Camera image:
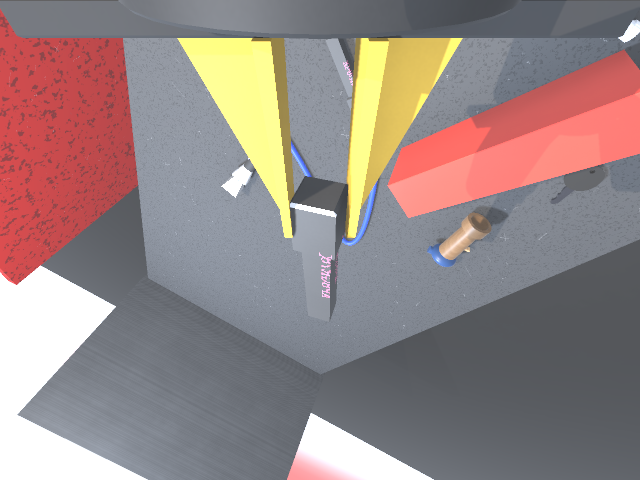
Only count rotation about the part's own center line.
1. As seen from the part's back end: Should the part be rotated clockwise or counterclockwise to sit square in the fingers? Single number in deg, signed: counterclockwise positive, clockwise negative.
18

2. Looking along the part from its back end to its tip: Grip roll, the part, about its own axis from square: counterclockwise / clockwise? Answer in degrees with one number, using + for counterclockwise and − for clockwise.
-18

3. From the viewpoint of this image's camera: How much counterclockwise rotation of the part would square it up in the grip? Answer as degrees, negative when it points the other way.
18

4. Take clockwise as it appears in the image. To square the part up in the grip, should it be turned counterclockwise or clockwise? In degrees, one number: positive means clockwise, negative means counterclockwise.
-18
